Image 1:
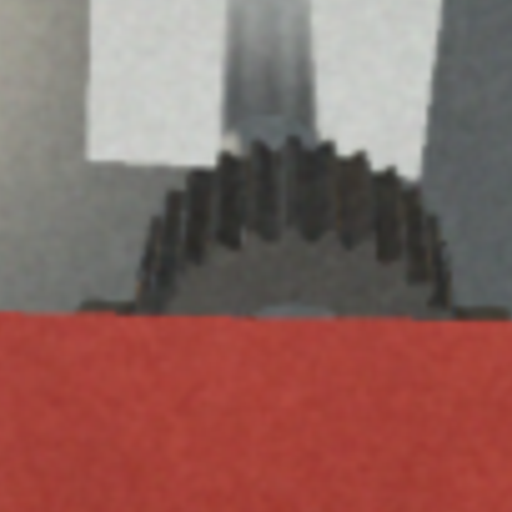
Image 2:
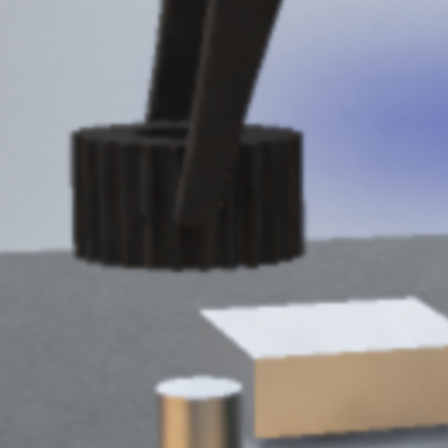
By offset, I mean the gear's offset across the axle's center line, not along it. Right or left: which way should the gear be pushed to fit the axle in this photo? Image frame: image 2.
It should be pushed to the right.
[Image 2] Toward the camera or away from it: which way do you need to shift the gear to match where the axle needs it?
Away
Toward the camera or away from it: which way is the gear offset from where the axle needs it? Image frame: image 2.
Toward
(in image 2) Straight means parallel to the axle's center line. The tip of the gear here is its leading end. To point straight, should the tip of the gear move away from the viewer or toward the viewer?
away
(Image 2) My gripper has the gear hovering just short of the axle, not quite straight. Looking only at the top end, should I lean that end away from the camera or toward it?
Toward the camera.
